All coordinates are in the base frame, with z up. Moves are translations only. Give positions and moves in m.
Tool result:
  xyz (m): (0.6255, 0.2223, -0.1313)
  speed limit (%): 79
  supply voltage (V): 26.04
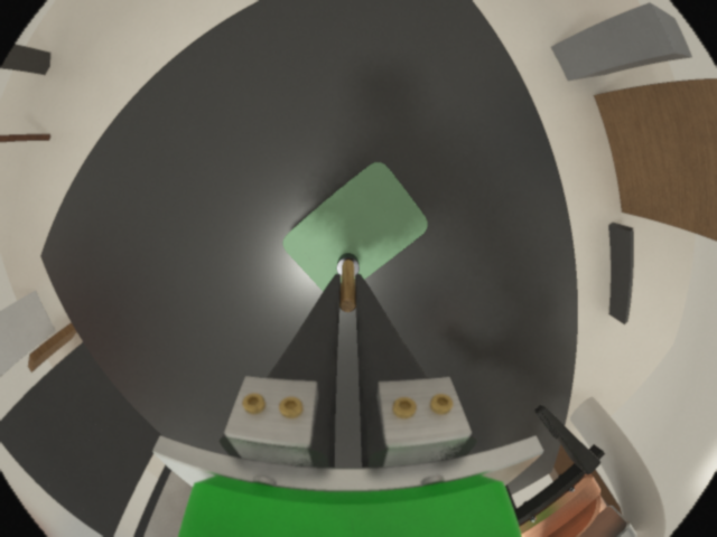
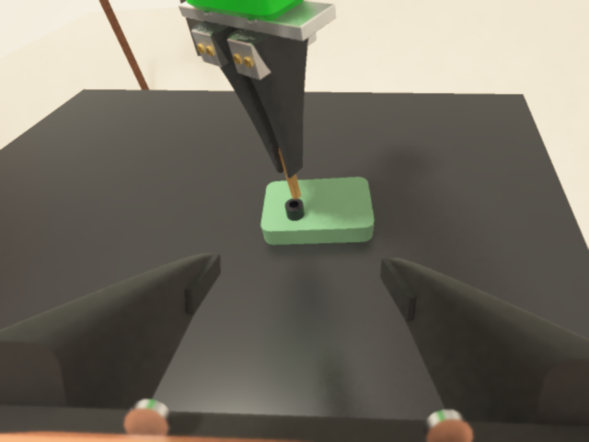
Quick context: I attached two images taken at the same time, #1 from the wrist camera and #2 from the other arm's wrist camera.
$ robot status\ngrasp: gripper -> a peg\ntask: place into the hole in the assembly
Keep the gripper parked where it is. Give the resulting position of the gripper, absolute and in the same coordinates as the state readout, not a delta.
(0.6255, 0.2223, -0.1313)
